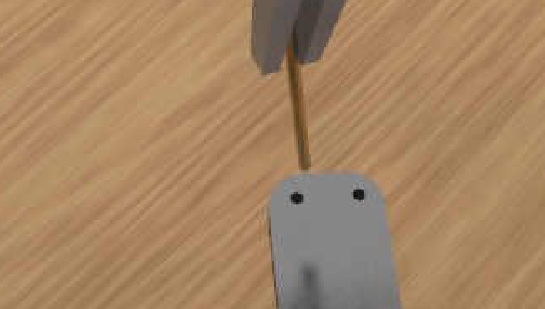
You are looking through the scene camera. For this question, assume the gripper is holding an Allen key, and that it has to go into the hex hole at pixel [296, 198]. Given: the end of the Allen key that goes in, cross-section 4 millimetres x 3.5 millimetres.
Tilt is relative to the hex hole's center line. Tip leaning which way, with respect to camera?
Away from the camera.
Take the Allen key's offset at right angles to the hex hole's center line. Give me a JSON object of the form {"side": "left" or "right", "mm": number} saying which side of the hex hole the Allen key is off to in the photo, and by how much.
{"side": "right", "mm": 2}
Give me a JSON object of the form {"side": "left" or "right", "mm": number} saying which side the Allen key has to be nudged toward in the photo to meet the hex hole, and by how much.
{"side": "left", "mm": 2}
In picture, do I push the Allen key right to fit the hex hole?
No
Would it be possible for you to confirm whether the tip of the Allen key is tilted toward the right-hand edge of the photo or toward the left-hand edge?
It is tilted toward the right-hand edge.
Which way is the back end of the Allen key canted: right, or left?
It's canted left.
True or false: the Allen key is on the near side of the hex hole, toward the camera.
True
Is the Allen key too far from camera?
No
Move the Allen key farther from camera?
Yes
